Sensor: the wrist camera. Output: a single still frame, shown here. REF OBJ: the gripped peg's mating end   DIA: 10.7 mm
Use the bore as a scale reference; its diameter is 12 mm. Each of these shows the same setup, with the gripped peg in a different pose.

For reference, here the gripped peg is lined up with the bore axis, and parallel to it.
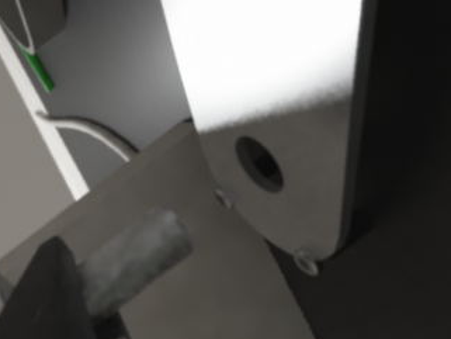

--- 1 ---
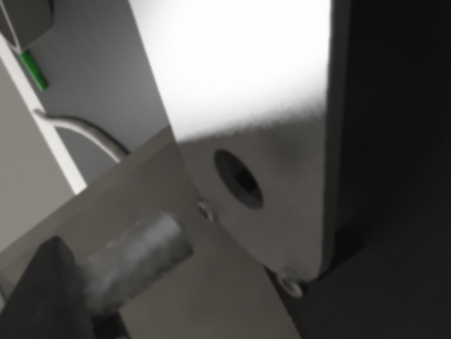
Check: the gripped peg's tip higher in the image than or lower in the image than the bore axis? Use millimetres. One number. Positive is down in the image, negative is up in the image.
0.7
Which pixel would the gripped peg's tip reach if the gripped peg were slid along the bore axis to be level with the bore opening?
(229, 191)

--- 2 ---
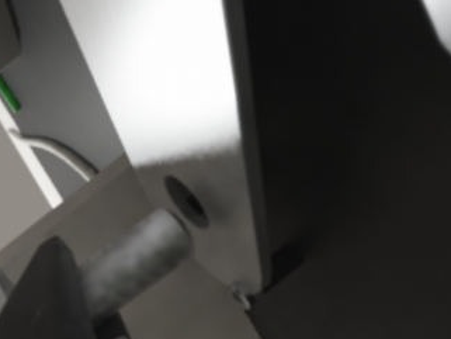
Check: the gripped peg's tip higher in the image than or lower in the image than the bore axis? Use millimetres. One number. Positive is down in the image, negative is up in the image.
3.0
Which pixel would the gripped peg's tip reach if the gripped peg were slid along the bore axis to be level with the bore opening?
(194, 218)

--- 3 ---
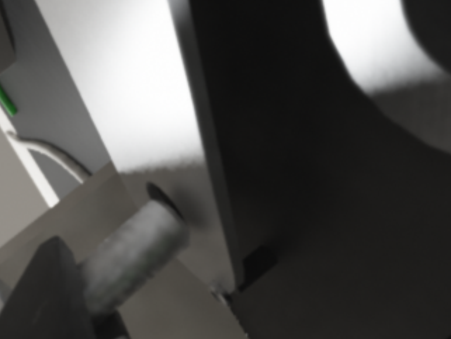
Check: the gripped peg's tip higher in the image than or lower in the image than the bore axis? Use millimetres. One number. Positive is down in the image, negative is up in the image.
2.6
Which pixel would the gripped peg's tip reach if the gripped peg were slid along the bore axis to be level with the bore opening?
(180, 214)

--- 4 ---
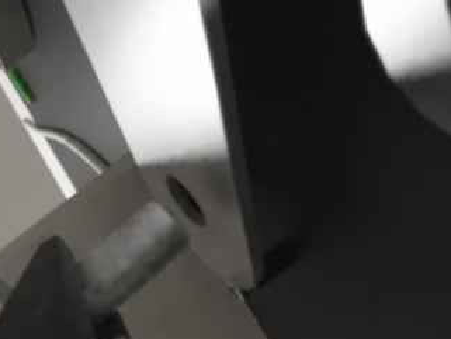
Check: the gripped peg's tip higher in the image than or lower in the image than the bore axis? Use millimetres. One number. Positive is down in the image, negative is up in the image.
1.5
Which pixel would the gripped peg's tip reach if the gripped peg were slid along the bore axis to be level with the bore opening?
(195, 204)

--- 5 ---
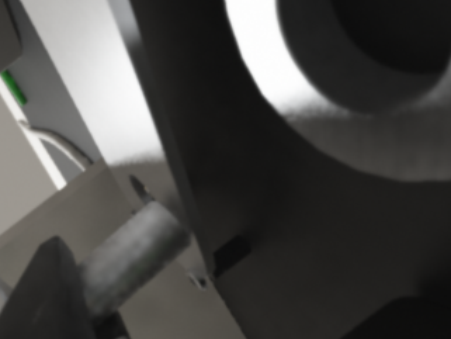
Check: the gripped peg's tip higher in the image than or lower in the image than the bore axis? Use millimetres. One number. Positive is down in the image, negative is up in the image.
6.6
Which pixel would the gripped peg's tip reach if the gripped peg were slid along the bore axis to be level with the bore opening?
(176, 218)

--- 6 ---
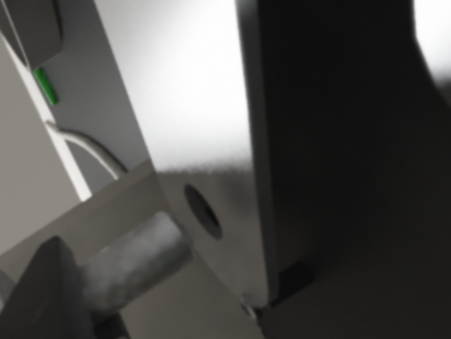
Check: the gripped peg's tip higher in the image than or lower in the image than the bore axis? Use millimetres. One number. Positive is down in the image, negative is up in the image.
1.1
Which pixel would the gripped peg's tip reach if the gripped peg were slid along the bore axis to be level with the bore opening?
(208, 215)

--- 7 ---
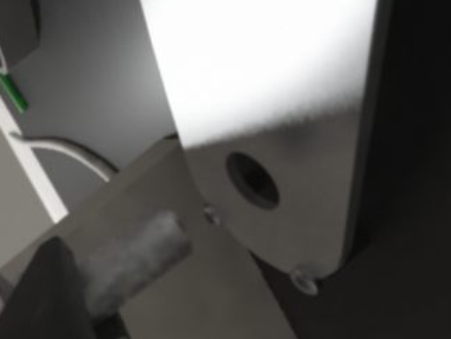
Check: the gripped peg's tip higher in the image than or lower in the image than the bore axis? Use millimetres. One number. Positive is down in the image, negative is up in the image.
-2.1
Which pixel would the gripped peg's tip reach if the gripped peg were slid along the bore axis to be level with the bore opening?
(233, 180)
